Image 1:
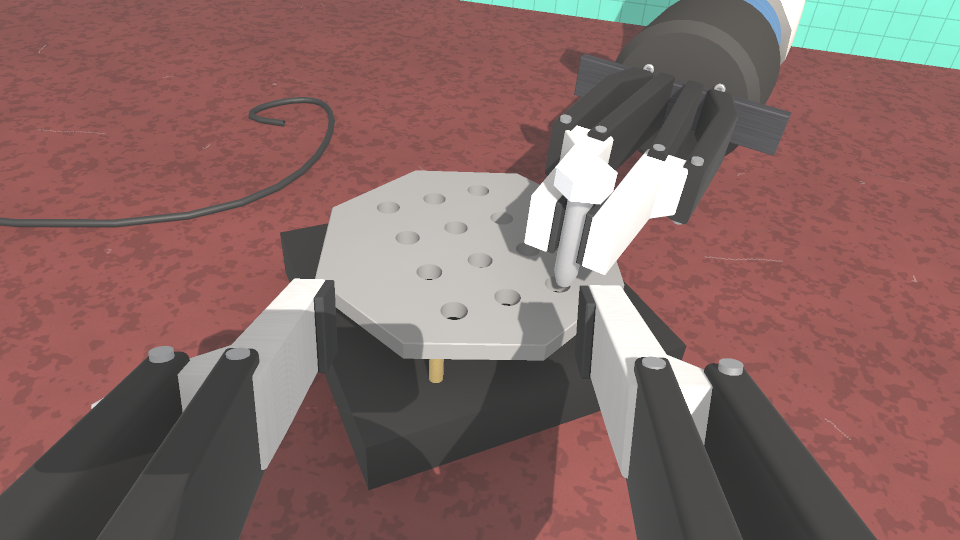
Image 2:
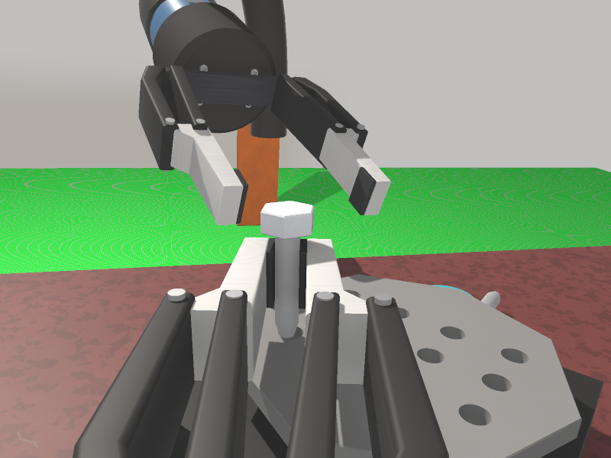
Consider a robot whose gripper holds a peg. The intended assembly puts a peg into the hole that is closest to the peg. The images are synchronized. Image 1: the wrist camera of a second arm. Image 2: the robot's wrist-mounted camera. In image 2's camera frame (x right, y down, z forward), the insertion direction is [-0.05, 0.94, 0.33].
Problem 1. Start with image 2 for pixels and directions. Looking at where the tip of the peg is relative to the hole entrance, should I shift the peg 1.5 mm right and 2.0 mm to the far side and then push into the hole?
Not yet. Swing the peg's top 2° right, pivoting on its leading end. Then make that move, and push it straight in.
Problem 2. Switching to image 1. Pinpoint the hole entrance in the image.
(557,284)
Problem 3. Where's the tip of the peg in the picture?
(563,282)
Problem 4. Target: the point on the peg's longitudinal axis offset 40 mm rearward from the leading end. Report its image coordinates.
(582,191)
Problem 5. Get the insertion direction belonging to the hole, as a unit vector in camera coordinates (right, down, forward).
[-0.06, 0.79, 0.61]
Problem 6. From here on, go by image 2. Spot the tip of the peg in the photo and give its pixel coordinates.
(286,334)
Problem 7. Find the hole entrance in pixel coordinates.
(290,332)
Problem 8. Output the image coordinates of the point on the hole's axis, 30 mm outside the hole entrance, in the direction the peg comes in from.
(294,258)
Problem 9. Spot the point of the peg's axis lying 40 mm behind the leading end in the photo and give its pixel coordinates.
(287,232)
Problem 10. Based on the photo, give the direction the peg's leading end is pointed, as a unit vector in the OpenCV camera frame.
[-0.02, 0.95, 0.32]
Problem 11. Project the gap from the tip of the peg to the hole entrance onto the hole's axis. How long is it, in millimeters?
0.3 mm
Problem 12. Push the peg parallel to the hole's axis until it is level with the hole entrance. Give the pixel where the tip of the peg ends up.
(286,334)
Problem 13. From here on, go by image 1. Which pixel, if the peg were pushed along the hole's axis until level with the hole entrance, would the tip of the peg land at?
(563,282)
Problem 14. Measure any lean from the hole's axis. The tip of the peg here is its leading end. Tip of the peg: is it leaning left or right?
Left.
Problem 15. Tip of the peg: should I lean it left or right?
Right.
